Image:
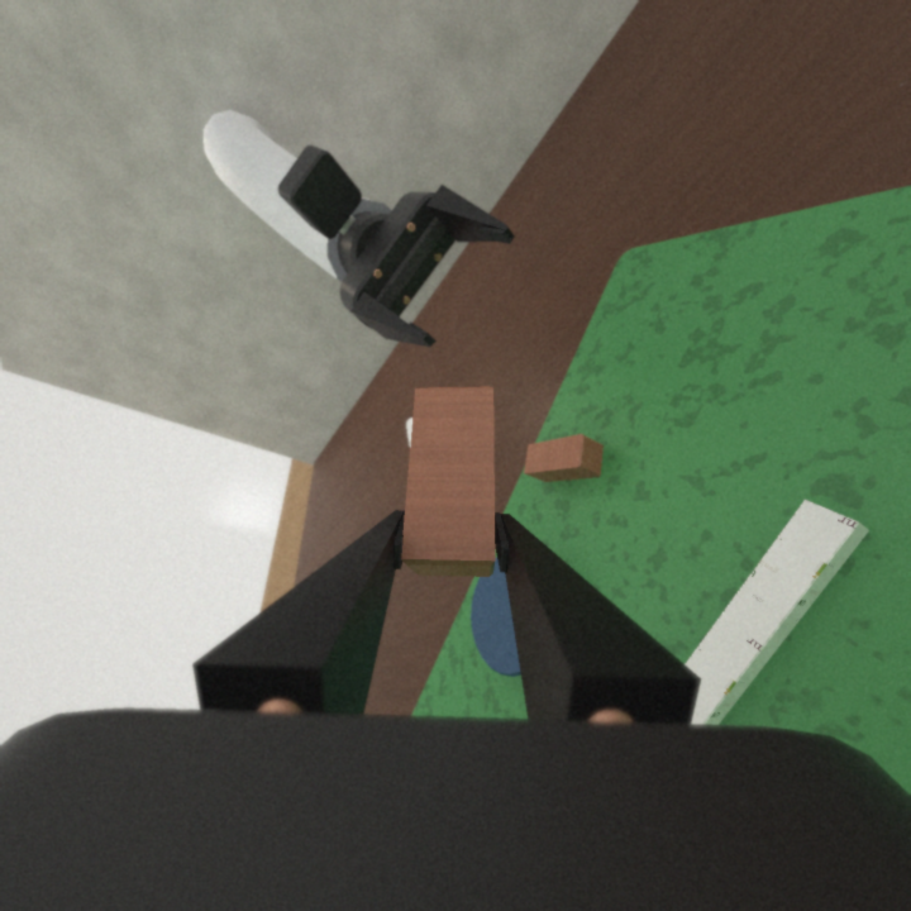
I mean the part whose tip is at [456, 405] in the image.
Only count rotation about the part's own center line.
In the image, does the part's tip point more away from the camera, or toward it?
away
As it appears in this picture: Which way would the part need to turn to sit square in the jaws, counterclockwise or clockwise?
clockwise
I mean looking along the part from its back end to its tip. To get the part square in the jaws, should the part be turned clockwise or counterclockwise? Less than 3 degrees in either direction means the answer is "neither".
clockwise
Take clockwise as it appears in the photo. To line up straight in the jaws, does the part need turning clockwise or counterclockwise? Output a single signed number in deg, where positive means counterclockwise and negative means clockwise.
-5
